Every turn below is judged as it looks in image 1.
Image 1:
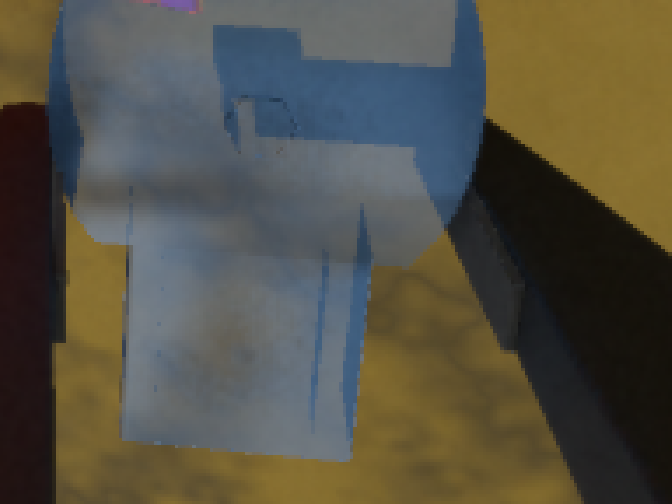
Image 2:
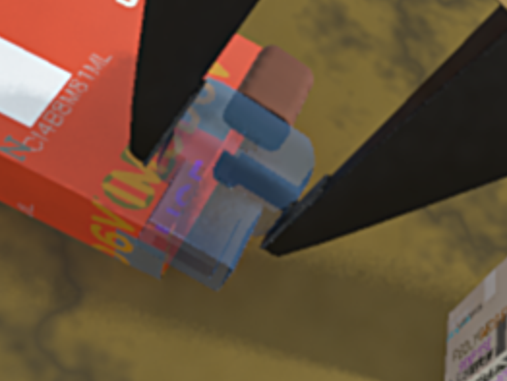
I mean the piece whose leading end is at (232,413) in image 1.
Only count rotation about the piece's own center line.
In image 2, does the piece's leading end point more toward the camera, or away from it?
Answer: Toward
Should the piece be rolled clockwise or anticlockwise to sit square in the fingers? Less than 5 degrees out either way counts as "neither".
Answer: Anticlockwise
